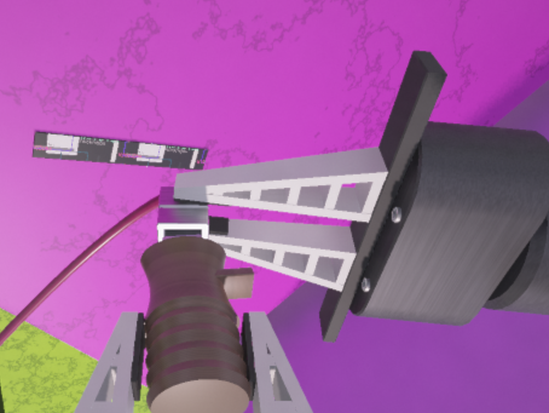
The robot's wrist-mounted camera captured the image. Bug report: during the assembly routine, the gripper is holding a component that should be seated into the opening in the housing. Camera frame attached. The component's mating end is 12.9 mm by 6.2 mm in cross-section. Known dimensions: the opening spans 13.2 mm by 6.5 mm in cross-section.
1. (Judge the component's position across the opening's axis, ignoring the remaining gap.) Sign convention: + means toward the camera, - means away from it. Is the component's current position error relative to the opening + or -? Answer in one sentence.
The error is +.

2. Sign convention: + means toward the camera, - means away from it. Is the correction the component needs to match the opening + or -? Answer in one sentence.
The correction is -.

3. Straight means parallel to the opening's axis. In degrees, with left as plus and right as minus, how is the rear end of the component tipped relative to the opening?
-5.2°

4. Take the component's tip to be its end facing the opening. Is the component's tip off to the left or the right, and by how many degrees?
The left, 5.2°

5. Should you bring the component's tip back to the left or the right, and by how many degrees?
The right, 5.2°
